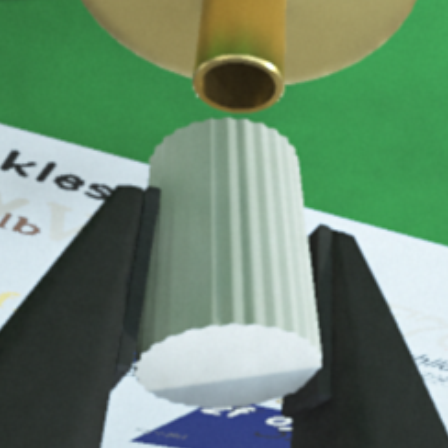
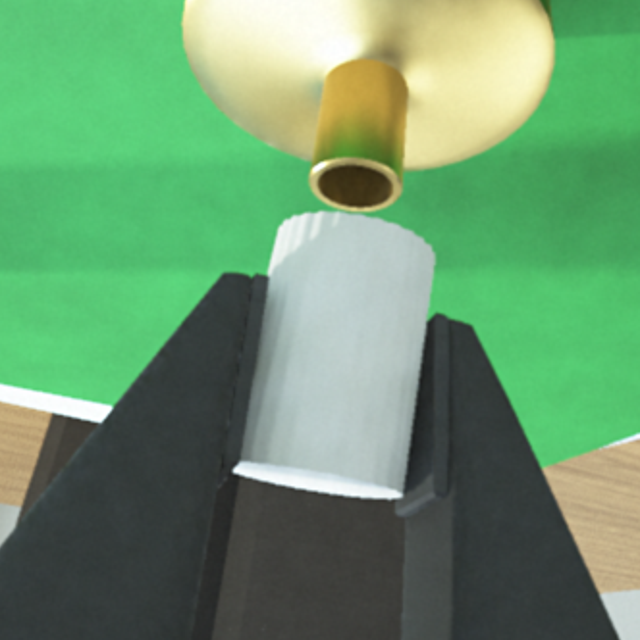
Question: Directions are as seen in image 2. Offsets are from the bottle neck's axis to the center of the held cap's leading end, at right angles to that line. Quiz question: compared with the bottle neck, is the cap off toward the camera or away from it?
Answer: Toward it
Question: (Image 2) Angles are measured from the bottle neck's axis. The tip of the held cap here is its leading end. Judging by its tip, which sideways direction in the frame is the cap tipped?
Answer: Right
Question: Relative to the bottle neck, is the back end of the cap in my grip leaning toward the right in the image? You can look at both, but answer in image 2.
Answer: No
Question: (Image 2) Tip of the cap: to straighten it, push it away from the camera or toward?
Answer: Away
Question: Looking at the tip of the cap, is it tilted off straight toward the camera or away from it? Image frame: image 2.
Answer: Toward
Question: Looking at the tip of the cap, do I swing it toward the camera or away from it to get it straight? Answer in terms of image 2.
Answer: Away
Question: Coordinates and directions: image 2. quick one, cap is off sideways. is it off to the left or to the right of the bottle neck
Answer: to the right
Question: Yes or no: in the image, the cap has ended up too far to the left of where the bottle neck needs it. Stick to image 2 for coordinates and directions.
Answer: No
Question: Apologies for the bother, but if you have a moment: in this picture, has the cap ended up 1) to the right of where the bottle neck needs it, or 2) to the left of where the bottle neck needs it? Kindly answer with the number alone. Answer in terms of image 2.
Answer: 1
